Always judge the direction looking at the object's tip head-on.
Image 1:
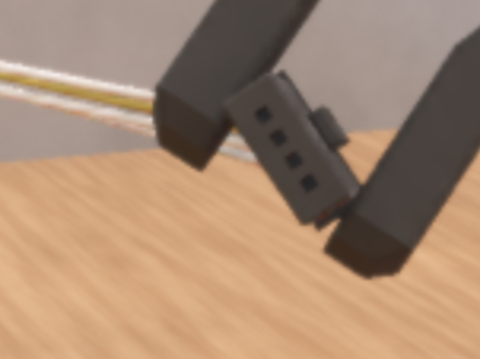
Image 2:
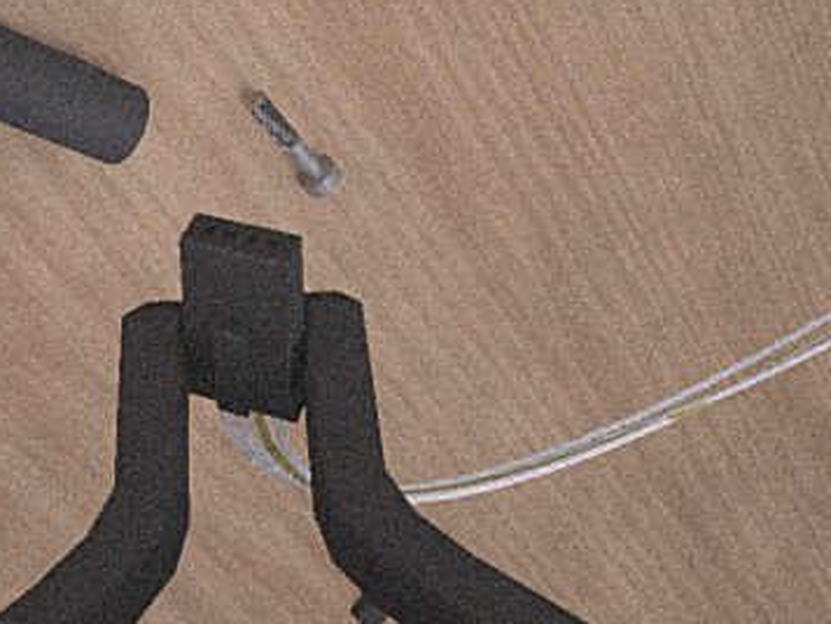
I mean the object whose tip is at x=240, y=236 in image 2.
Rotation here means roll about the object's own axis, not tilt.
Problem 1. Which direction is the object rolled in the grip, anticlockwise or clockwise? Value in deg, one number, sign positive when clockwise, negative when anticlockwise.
+23
